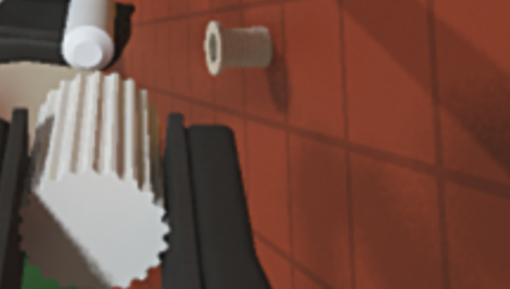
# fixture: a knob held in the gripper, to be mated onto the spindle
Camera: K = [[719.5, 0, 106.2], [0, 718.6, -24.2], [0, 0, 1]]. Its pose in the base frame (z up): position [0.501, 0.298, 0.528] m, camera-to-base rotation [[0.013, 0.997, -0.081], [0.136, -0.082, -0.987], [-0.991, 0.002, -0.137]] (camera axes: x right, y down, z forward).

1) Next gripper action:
Shift the knob 3 mm left. Then push it straight on.

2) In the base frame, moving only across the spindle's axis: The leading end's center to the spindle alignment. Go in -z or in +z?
+z

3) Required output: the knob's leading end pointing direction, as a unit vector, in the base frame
[-0.43, -0.89, -0.15]

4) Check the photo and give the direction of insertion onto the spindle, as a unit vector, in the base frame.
[-0.43, -0.89, -0.15]

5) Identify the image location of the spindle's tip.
(87, 54)

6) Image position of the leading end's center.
(99, 125)

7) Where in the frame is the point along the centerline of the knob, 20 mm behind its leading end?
(92, 224)

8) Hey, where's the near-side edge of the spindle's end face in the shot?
(88, 41)

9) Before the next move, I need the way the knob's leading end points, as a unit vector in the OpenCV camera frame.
[0.03, -0.35, 0.94]

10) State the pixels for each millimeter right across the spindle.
6.1

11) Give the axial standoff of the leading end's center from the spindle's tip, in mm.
21 mm

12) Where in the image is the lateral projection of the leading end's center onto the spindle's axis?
(79, 124)

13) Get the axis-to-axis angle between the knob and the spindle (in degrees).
0°
